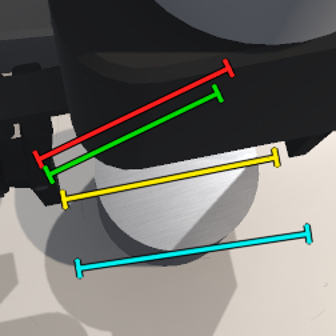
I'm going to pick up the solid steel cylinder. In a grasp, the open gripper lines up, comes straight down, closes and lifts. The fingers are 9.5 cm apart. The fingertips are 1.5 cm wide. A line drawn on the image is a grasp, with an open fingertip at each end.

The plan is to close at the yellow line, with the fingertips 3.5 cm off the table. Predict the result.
It's held firmly, and lifts cleanly.
